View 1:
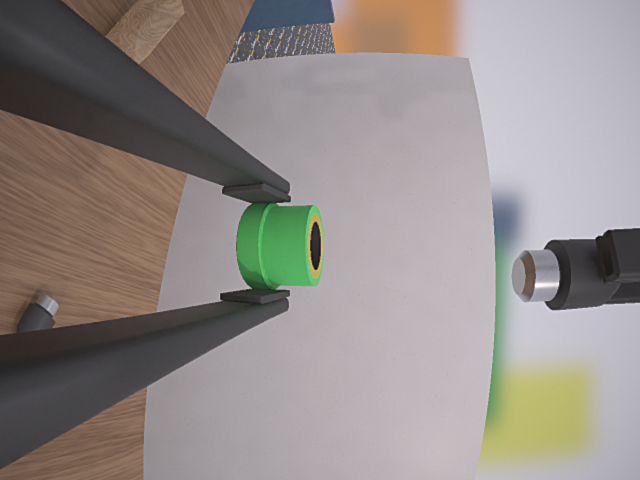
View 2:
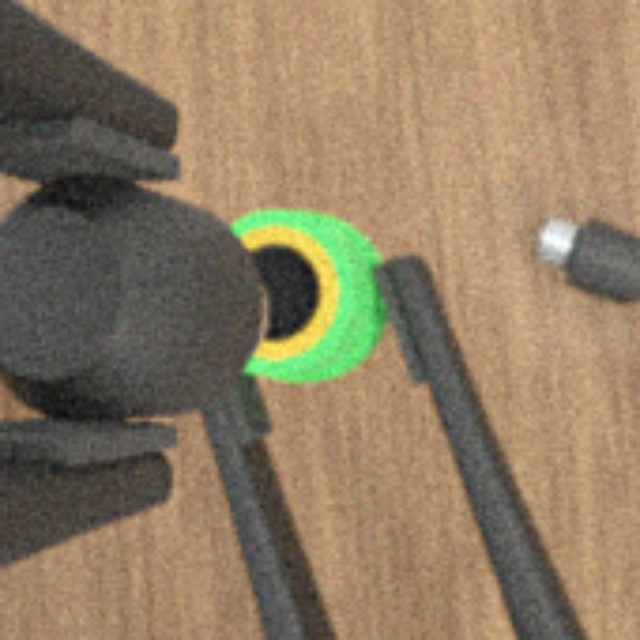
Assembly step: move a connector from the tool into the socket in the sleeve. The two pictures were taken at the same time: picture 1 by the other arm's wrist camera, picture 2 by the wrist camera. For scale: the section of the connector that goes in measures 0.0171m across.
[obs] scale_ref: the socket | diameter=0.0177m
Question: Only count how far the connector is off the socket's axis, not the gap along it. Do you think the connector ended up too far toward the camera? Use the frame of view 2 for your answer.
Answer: Yes
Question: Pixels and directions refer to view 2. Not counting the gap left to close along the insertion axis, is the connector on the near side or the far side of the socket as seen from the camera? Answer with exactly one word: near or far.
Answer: near
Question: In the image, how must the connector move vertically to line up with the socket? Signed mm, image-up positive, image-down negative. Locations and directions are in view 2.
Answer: +4.4 mm
